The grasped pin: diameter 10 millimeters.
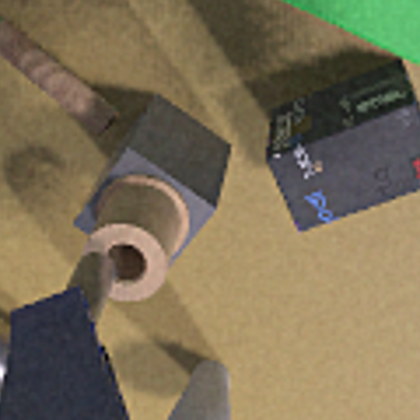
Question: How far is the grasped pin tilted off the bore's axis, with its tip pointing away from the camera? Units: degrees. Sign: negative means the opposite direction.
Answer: +0.8

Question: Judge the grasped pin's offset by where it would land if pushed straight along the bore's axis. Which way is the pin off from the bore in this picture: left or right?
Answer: left

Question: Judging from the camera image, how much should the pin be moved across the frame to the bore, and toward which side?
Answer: 5 mm toward the right

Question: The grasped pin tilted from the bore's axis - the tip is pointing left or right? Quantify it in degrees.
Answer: 0.3° left
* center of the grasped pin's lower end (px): (96, 270)
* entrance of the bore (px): (124, 263)
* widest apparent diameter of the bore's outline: 42 px
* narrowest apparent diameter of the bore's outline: 36 px
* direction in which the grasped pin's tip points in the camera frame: [0.28, -0.50, 0.82]
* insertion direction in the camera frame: [0.29, -0.50, 0.81]
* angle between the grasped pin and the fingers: 19.5°
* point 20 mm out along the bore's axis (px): (107, 304)
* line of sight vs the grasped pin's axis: 30.3°
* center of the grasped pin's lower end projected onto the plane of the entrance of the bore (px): (102, 257)
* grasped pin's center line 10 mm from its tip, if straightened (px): (87, 291)
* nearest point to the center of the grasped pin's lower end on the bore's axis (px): (118, 277)
